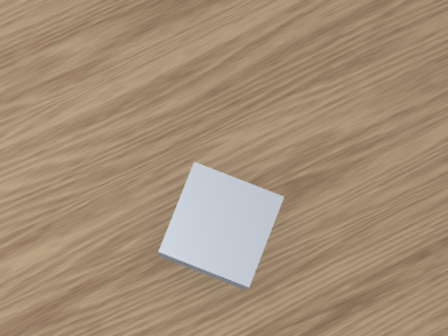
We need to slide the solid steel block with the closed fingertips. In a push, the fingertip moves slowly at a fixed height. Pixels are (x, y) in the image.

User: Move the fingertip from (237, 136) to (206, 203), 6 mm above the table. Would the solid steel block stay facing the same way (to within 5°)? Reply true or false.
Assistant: false

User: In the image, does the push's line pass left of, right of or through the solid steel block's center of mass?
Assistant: Left of it

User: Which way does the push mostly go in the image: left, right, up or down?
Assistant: down
